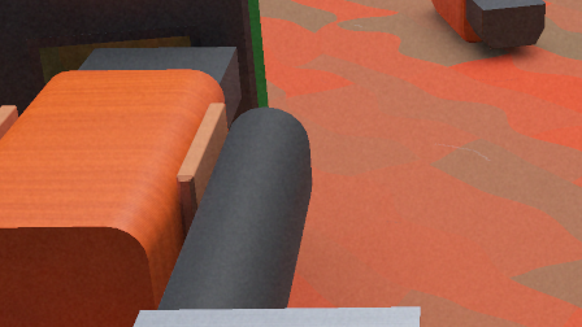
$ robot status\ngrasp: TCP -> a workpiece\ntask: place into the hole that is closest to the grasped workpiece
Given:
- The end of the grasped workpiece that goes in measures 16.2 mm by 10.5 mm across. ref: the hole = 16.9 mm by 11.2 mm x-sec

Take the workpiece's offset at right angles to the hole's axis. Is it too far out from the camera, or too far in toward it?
Too far in toward the camera, 1.3 mm.
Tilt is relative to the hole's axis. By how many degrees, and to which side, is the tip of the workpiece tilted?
11° to the right
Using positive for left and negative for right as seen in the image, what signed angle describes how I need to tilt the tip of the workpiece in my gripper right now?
11°
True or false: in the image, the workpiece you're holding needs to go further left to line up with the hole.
True
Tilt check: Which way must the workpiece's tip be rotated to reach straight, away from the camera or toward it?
The tip must be rotated 3° away from the camera.
